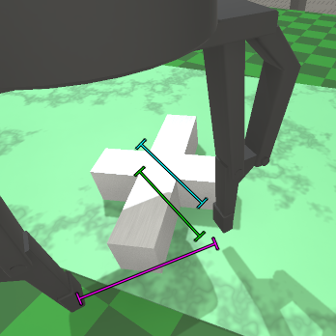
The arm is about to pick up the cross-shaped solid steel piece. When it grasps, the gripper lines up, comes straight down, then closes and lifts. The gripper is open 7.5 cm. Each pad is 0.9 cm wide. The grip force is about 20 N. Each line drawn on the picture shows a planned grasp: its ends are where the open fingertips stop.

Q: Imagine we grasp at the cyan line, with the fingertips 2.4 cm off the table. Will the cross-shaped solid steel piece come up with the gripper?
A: Yes.
